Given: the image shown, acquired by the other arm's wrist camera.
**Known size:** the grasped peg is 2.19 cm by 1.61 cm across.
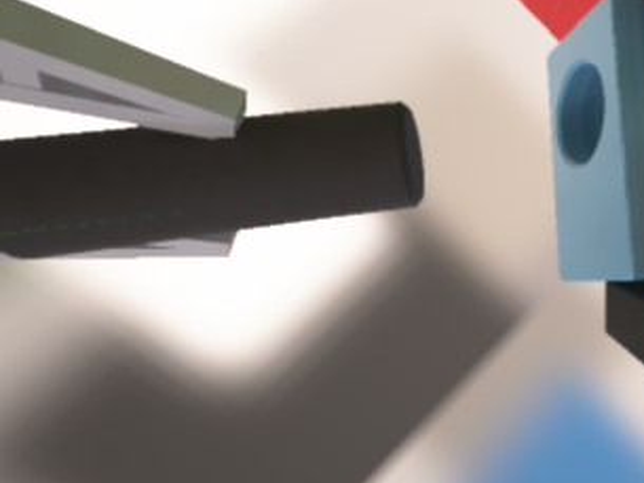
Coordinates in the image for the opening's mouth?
(578, 114)
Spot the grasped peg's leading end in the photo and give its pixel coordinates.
(415, 154)
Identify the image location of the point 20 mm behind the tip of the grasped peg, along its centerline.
(267, 171)
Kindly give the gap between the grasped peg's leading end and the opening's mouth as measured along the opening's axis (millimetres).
27
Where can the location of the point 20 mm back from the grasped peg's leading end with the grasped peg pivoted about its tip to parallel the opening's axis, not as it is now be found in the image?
(259, 154)
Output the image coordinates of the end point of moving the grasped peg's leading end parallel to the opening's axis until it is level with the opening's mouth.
(582, 153)
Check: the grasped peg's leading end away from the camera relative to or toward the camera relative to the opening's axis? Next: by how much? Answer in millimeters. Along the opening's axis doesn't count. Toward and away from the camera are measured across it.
2 mm toward
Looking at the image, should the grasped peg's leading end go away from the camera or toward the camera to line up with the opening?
away
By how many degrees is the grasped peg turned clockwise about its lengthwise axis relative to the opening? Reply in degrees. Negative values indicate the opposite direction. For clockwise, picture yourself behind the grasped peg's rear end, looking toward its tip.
+2
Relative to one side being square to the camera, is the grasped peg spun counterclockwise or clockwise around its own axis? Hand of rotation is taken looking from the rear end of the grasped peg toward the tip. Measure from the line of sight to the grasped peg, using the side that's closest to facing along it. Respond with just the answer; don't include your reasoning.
counterclockwise
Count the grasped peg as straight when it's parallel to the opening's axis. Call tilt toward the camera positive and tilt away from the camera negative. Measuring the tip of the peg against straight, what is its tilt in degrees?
+12°
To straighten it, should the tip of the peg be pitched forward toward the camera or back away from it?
The tip should be pitched back away from the camera.
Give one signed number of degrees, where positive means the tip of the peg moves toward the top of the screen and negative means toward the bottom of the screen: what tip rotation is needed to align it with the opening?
-7
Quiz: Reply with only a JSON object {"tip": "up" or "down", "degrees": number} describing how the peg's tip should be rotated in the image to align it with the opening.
{"tip": "down", "degrees": 7}
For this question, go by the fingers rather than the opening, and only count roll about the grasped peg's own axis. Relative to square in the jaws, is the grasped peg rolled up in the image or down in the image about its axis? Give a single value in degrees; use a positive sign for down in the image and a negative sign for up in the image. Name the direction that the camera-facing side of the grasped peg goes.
+28
